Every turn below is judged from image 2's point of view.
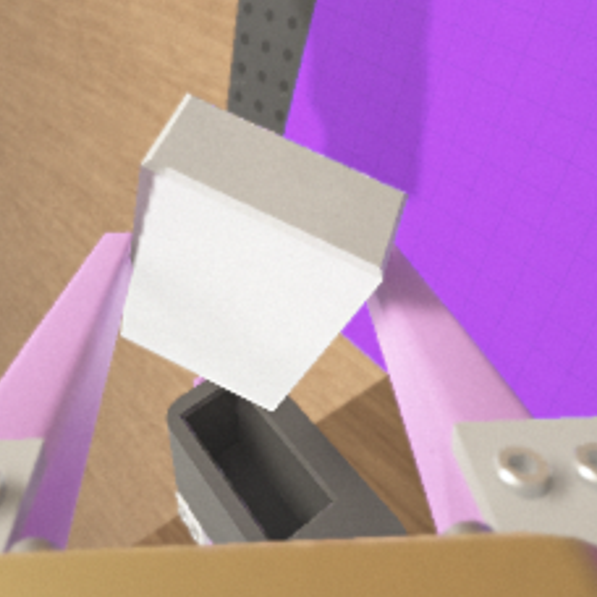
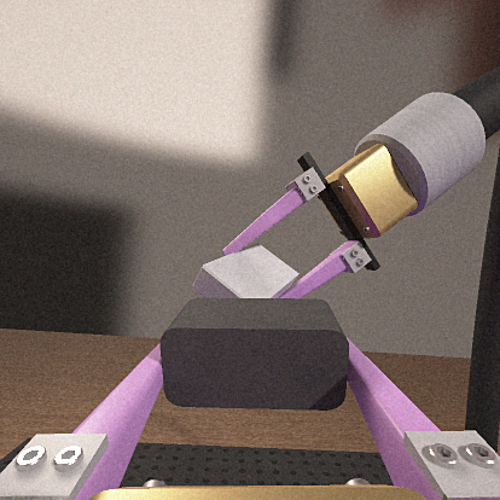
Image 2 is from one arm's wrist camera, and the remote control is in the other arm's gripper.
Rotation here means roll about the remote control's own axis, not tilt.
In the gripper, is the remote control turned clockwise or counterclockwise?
Counterclockwise
